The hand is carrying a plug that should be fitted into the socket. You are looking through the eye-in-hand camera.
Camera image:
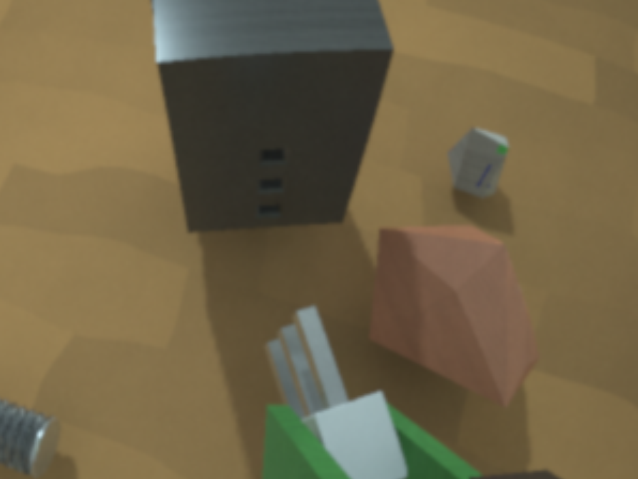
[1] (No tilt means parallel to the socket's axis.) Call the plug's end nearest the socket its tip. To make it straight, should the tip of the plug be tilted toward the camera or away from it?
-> The tip should be tilted 6.8° away from the camera.
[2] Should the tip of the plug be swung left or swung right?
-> It should be swung right.
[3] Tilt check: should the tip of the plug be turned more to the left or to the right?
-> right
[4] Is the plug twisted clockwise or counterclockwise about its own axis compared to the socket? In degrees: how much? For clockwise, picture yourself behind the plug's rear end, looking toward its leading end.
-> Clockwise, 9.4°
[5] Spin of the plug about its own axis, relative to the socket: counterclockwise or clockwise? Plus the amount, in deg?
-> Clockwise, 9.4°
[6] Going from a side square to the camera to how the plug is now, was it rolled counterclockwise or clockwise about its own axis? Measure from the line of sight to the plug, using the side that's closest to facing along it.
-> Clockwise
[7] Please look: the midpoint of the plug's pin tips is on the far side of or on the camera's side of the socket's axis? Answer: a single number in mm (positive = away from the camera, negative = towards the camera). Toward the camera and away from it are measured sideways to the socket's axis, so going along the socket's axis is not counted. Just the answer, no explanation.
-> 0.0
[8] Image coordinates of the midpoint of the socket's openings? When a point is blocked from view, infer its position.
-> (271, 186)
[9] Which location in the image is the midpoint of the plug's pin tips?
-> (287, 328)
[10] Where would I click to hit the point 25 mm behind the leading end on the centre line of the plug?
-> (327, 447)
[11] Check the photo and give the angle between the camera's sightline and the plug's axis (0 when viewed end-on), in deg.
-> 80.6°
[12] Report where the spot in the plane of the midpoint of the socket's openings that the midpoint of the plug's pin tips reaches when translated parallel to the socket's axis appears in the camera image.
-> (271, 186)
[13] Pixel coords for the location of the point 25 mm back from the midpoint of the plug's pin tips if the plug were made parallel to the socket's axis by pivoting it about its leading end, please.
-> (296, 453)
